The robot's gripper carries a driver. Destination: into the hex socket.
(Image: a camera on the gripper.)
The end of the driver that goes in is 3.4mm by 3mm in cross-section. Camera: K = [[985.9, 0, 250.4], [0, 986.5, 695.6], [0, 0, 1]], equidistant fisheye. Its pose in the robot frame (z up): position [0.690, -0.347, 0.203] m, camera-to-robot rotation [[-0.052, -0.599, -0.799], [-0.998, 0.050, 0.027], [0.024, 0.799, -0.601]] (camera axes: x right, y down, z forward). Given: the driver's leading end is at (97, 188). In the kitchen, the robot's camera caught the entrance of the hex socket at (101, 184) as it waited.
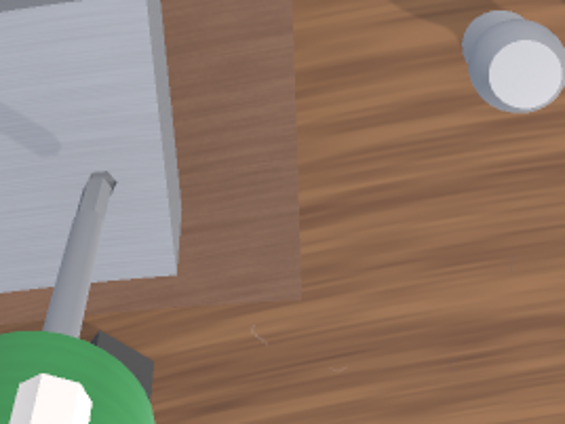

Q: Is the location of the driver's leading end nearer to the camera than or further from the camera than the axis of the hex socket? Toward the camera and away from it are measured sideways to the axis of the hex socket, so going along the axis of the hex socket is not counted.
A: nearer
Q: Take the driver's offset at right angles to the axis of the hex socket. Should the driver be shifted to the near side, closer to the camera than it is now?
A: No
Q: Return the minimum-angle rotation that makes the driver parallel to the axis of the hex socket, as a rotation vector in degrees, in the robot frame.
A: [0, 0, 0]
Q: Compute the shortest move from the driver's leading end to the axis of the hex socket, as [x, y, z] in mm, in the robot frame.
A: [-0.9, 0.0, 0.0]
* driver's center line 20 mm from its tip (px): (77, 265)
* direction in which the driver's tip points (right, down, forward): [-0.02, -0.80, 0.60]
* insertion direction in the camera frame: [-0.02, -0.80, 0.60]
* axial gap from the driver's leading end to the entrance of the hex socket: 3.3 mm
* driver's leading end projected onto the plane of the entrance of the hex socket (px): (100, 177)
